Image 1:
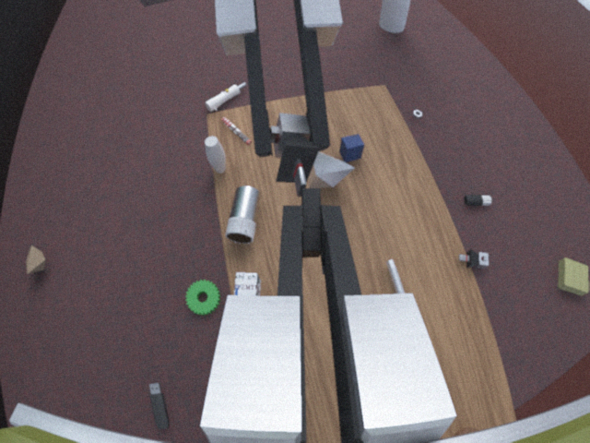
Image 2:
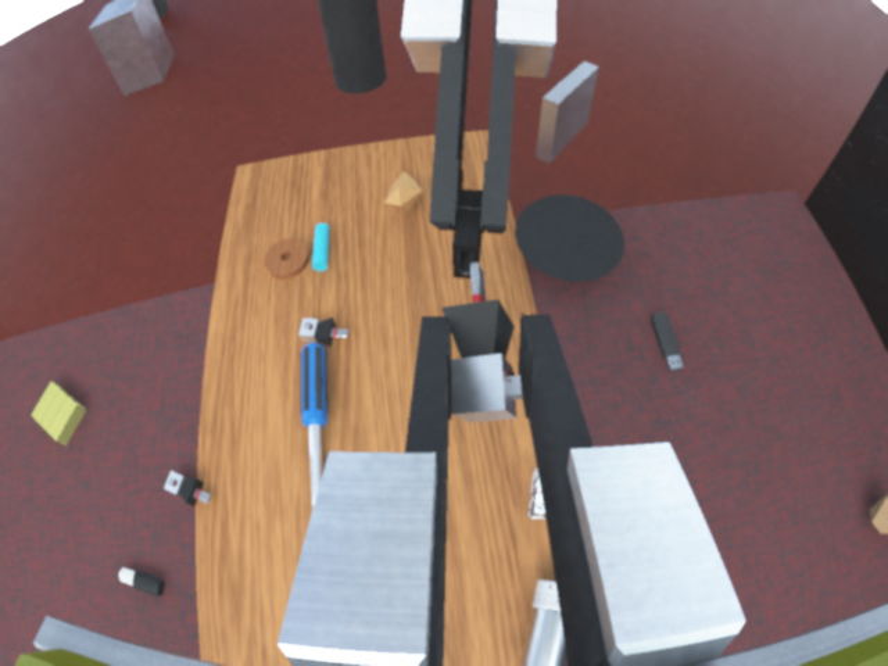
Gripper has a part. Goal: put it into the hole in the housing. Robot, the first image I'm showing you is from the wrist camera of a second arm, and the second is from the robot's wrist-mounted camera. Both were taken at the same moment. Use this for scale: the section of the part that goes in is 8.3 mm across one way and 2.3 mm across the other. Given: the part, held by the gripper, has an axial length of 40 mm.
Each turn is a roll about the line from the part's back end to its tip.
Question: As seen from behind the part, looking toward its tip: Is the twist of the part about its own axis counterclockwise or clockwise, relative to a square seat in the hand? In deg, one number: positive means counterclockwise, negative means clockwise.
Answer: 16

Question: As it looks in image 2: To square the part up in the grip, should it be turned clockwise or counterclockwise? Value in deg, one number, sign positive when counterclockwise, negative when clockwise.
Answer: -16
